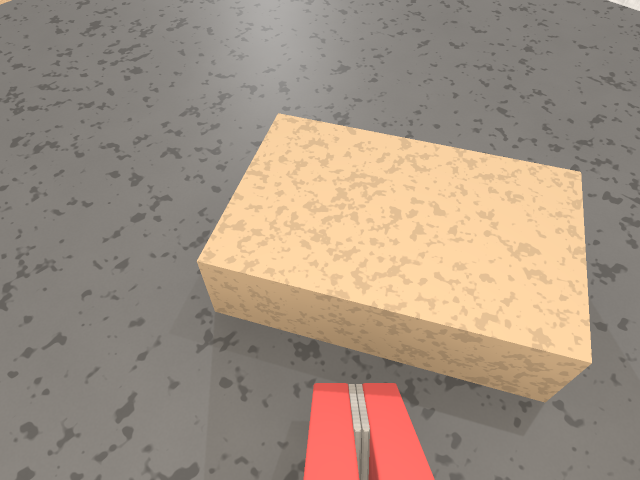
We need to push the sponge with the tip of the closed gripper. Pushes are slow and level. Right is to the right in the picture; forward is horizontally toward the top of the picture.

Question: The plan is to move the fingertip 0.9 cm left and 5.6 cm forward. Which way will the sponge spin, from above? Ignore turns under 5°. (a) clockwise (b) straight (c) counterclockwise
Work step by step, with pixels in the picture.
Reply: The push goes from (354, 416) to (321, 249).
In the picture, it goes mostly up.
The center of mass is at (397, 242). Projected to the push's height, it's at (394, 252).
The push's line passes left of the center of mass.
Pushing up, left of the center of mass, turns it clockwise.
Answer: a

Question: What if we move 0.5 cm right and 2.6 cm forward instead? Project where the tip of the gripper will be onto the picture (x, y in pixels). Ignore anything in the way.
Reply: (365, 331)
